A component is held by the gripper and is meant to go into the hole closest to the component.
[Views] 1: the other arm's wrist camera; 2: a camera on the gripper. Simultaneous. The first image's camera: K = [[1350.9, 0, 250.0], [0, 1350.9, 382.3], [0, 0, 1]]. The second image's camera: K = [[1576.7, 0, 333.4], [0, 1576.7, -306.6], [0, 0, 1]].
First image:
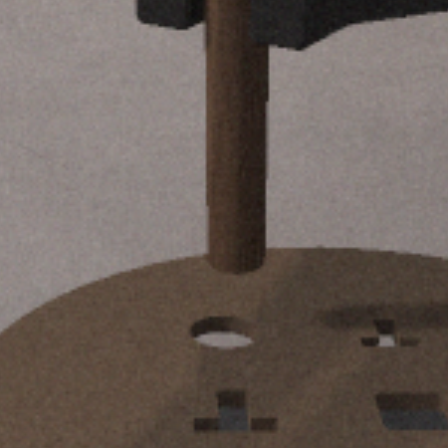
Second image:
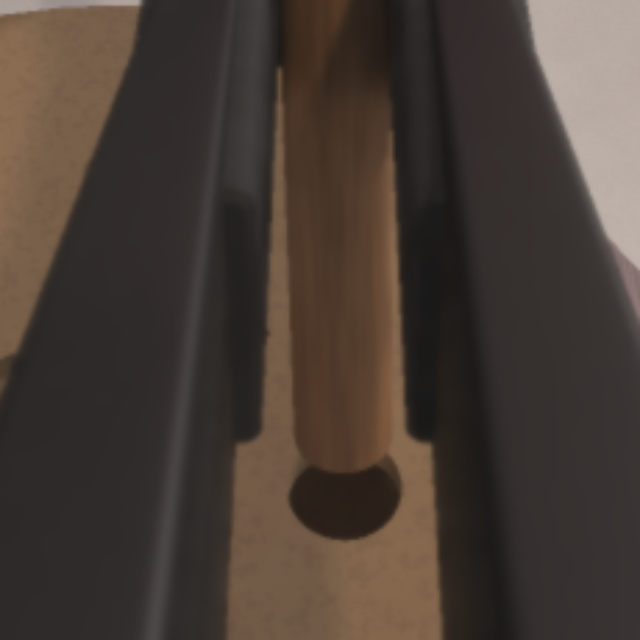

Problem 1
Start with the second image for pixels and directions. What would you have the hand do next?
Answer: Tilt the component's back end 7° toward the viewer, pivoting on its lower end. Move the component 2.6 mm away from the viewer. Then slide it straight in.
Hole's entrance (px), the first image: (224, 331)
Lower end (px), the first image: (236, 259)
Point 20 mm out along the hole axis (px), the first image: (230, 199)
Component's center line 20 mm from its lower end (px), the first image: (236, 128)
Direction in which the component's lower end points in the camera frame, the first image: [-0.01, 0.81, 0.59]
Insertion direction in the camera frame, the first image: [-0.05, 0.88, 0.48]
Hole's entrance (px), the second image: (344, 486)
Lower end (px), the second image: (343, 432)
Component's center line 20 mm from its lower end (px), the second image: (339, 232)
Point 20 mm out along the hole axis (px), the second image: (345, 323)
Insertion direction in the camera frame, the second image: [0.00, 0.89, 0.46]
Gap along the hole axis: 10.3 mm
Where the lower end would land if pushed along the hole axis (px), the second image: (343, 513)
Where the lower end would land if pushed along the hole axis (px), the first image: (233, 324)
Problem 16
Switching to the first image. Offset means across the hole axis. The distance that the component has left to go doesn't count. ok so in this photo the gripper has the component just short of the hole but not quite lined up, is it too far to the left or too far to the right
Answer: too far to the right
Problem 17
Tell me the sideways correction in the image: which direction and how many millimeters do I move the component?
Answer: Left, 1.2 mm
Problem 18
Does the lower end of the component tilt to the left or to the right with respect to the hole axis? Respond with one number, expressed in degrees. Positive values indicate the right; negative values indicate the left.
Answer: +2
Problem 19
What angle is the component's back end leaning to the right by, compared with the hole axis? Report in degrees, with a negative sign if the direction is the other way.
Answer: -2
